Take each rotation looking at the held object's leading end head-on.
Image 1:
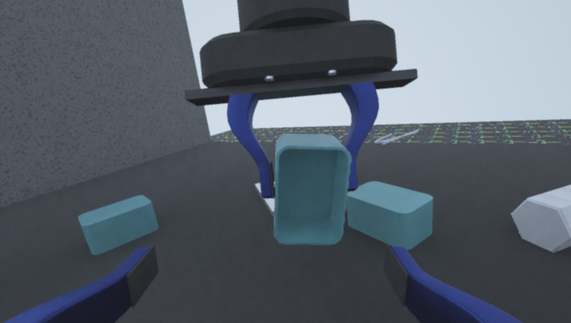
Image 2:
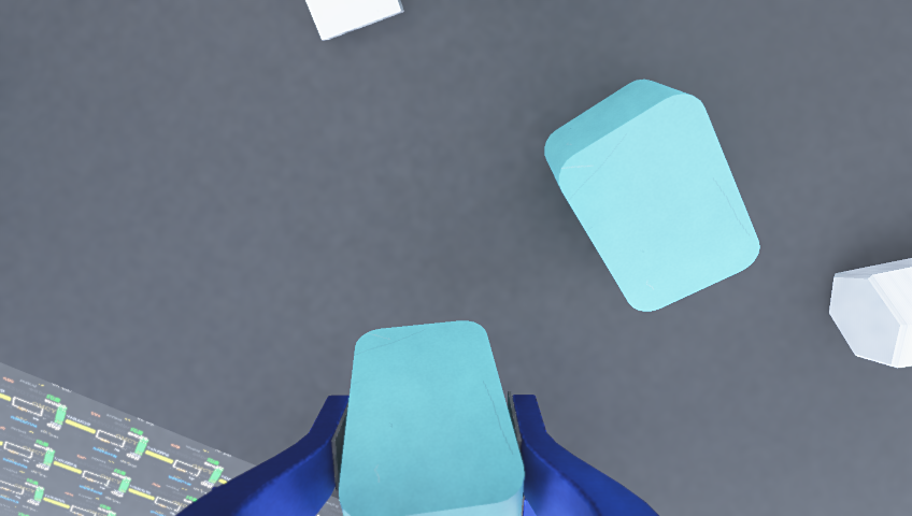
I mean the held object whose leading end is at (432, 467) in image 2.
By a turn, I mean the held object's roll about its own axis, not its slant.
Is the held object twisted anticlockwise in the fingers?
no
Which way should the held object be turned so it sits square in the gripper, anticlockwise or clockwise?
anticlockwise
